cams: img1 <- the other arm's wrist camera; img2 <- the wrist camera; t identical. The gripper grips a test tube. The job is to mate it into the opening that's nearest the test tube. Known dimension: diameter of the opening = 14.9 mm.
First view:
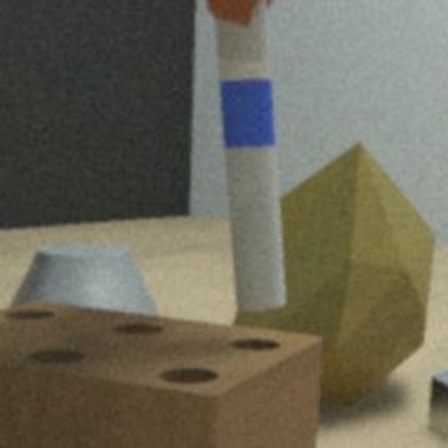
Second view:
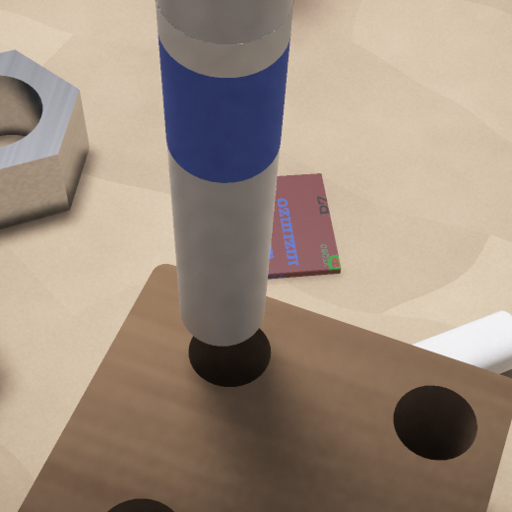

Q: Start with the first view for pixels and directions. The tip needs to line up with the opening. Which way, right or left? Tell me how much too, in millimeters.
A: 1.2 mm left
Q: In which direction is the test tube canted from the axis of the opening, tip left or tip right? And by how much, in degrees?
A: 6 degrees right
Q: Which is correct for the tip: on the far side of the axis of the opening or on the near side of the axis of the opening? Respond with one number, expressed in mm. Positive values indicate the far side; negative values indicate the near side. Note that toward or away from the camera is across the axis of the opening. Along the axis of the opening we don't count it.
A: 1.2
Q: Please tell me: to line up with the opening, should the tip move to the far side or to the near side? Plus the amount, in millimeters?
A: 1.2 mm to the near side
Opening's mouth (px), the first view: (255, 344)
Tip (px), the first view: (261, 306)
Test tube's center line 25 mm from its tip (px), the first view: (255, 221)
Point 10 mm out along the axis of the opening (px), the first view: (256, 311)
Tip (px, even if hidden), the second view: (222, 311)
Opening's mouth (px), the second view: (229, 351)
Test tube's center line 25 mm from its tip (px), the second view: (223, 229)
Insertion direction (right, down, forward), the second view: [-0.06, 0.51, 0.86]
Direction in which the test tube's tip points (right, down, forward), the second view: [-0.08, 0.41, 0.91]
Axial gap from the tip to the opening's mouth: 11.2 mm
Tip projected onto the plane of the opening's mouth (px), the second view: (222, 346)
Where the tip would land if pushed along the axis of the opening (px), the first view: (259, 343)
